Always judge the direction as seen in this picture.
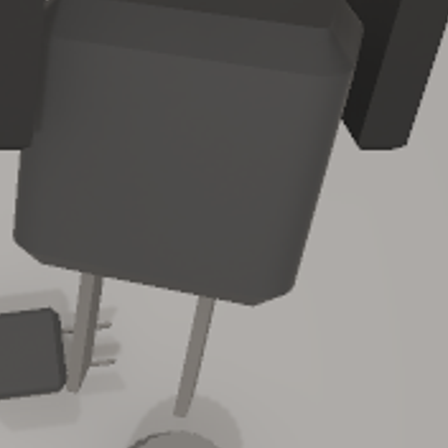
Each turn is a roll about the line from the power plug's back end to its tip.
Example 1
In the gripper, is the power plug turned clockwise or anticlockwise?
clockwise
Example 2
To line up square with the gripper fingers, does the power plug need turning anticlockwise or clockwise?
anticlockwise
